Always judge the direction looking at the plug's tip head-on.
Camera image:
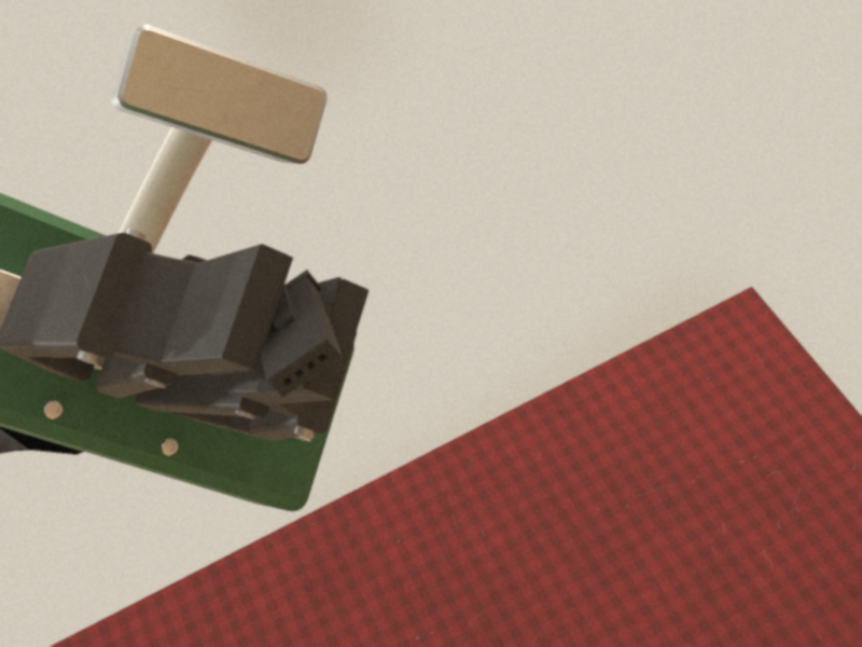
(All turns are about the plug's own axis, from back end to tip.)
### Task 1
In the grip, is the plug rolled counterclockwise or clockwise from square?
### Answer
Clockwise
